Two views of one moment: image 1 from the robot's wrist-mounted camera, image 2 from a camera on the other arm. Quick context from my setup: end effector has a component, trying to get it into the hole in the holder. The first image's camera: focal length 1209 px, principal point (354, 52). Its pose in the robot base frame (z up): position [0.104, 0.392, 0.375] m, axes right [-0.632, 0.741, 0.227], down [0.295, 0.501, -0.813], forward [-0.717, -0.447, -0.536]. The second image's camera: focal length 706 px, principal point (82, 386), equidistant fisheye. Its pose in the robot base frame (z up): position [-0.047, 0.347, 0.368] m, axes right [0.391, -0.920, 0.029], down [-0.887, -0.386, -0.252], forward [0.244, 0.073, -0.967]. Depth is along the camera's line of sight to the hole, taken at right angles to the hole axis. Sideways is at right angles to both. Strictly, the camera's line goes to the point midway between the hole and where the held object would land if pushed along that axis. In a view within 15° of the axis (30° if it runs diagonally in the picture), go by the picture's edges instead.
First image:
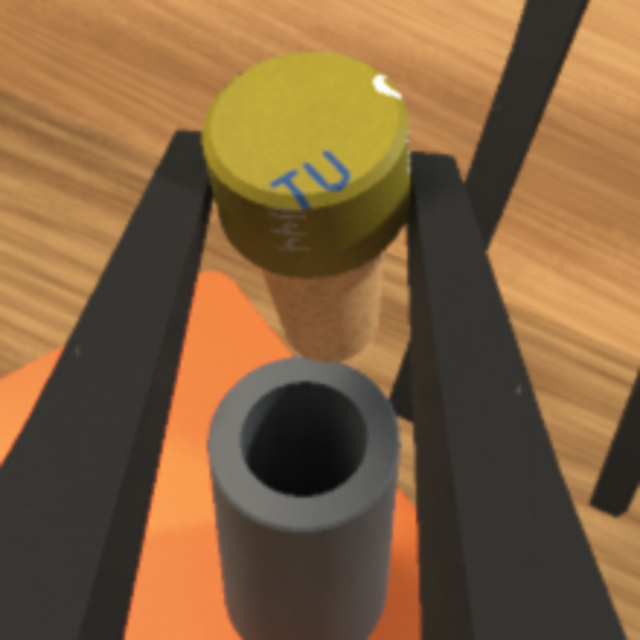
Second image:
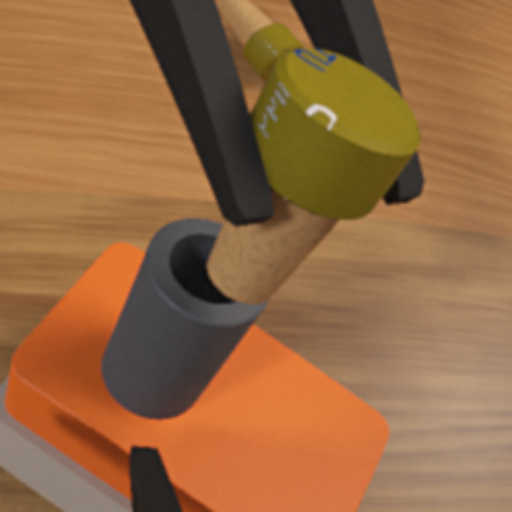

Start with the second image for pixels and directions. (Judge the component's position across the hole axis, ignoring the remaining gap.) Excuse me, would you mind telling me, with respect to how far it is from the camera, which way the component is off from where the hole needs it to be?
Too near the camera
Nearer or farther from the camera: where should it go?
farther
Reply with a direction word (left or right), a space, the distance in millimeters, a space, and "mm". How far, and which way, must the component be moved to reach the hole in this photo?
left 5.2 mm
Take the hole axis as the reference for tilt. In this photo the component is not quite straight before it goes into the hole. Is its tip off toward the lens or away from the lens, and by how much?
Toward the lens, 6°
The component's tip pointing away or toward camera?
toward
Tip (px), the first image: (330, 320)
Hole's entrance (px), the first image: (304, 437)
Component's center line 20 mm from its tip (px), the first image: (318, 224)
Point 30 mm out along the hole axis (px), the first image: (302, 293)
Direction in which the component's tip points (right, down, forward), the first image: [0.06, 0.70, 0.71]
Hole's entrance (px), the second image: (211, 268)
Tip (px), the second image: (241, 275)
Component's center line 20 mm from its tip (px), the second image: (295, 189)
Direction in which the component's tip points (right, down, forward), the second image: [-0.23, 0.51, 0.83]
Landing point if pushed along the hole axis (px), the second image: (217, 313)
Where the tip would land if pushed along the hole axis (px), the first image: (329, 373)
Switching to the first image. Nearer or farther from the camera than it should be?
farther
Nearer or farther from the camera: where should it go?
nearer
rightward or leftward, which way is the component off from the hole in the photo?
rightward
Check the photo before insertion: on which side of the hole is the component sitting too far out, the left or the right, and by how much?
The right, 3.3 mm
